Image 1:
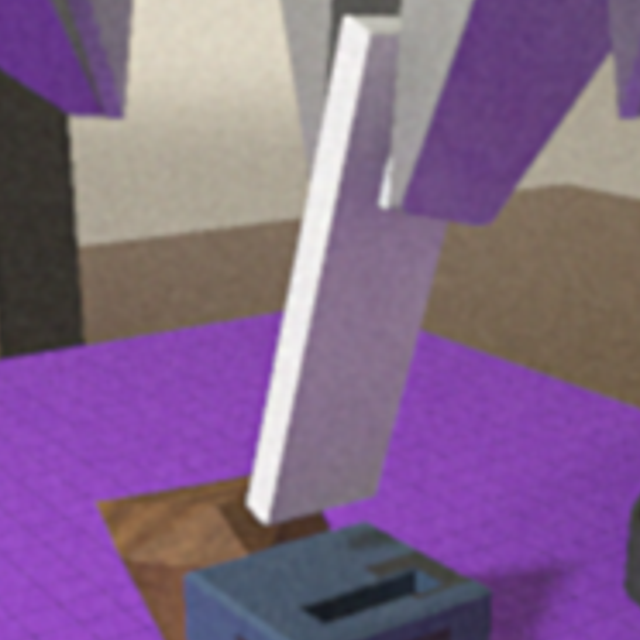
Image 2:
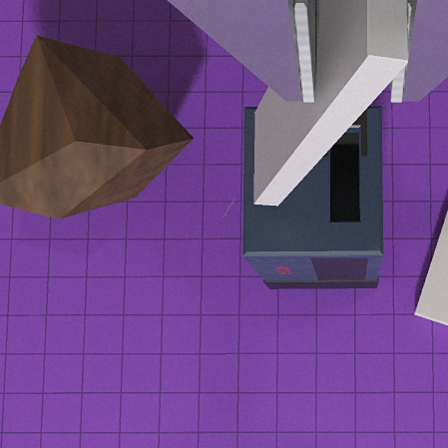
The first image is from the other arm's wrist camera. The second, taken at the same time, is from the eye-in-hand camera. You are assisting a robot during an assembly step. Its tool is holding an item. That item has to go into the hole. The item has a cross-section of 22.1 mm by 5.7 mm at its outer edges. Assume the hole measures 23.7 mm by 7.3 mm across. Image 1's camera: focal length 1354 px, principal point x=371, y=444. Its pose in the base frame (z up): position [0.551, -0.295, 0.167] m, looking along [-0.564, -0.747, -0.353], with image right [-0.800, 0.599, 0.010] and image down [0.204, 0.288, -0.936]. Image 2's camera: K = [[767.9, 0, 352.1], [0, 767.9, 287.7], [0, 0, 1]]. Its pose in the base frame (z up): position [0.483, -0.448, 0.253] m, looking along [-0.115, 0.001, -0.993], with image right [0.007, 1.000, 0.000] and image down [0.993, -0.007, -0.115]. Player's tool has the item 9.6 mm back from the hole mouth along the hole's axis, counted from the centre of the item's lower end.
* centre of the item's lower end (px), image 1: x=312, y=501
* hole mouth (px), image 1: x=372, y=594
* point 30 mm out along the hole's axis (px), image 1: x=374, y=418
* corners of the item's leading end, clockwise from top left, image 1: x=248, y=505, x=356, y=478, x=374, y=497, x=265, y=525
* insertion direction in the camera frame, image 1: [-0.01, 0.94, 0.35]
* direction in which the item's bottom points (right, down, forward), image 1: [-0.21, 0.81, 0.55]
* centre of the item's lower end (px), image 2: x=266, y=159
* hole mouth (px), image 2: x=344, y=173
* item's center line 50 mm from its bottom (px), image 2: x=323, y=75
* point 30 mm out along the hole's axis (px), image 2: x=343, y=135
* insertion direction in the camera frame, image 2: [0.00, 0.12, 0.99]
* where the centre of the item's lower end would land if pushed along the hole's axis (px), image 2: x=270, y=170
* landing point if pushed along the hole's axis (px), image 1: x=313, y=553
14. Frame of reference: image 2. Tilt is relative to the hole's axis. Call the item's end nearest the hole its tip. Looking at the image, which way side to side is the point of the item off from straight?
Left
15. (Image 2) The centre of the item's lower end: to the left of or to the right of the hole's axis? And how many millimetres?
left, 17.7 mm
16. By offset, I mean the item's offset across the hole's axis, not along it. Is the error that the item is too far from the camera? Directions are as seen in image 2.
Yes
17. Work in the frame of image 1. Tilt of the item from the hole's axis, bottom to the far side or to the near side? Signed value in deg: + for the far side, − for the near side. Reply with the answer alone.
+14
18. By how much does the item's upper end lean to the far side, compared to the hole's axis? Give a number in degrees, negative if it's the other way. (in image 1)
-14
